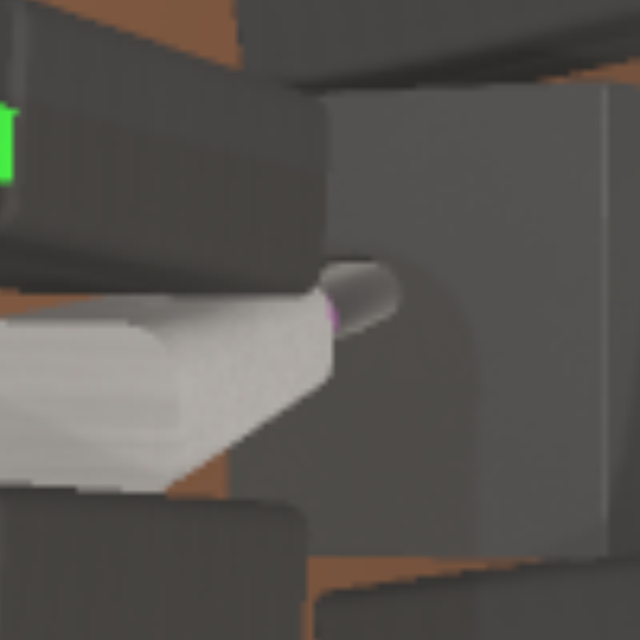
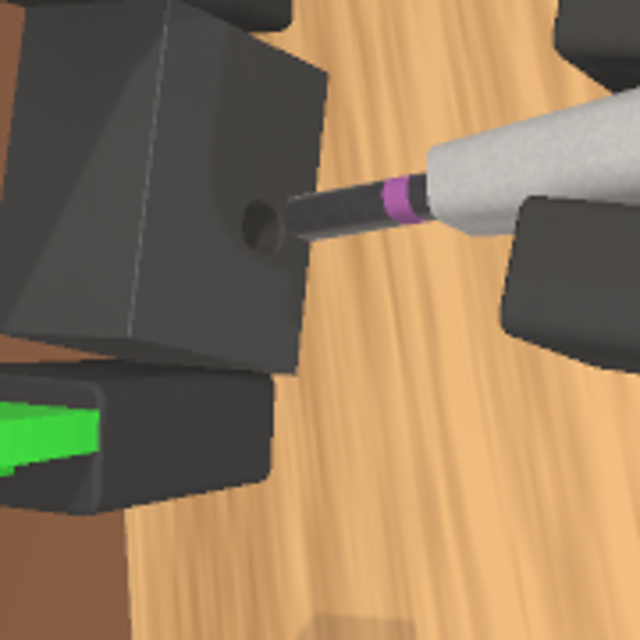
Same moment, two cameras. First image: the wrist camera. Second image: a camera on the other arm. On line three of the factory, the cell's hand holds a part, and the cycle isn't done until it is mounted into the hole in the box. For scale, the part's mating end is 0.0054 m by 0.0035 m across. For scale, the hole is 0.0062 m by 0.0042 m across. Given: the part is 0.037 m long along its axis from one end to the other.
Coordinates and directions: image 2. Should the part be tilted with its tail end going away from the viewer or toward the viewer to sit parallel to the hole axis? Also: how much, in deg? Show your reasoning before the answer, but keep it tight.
If it were straight, the part would be seen about 57° from end-on
It's seen about 59° from end-on
Its tail end leans 59 - 57 = 2° away from the viewer, so its leading end points toward the viewer
Final answer: 2° toward
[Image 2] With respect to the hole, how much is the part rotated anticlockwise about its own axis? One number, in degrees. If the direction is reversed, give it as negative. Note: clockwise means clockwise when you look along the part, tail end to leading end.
-2
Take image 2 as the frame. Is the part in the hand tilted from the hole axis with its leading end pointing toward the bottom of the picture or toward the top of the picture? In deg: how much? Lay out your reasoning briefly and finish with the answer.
Leading end at (300, 219)
20 mm back along its center line: (512, 181)
If it were straight, that would be at (511, 220)
The difference has a component of 38.4 px toward the top of the picture
At about 12.54 px/mm, that's 38.4 / 12.54 = 3.1 mm
Its tail end leans asin(3.1 / 20) = 9° that way, so its leading end points toward the bottom of the picture
Final answer: 9° down
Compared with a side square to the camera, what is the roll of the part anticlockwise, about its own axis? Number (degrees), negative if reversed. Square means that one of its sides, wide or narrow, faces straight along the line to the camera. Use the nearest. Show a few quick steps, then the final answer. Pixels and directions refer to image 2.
Across its leading end, its midline runs from (300, 200) to (301, 239)
Square to the camera, that would run from (297, 199) to (304, 239)
So it's rolled about 18° clockwise
Final answer: -18
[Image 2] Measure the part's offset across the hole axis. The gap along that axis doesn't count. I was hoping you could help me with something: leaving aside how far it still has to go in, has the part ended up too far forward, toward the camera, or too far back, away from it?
forward
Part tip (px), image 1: (360, 290)
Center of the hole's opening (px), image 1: (342, 292)
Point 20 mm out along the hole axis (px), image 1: (196, 293)
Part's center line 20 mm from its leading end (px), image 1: (211, 349)
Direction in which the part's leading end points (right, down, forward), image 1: [0.43, -0.24, 0.87]
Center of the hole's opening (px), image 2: (263, 227)
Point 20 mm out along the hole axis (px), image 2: (460, 228)
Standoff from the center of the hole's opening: 6.8 mm
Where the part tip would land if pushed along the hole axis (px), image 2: (236, 219)
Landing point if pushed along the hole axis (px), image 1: (405, 290)
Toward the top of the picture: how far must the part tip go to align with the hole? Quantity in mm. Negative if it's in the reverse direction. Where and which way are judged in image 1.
-0.1
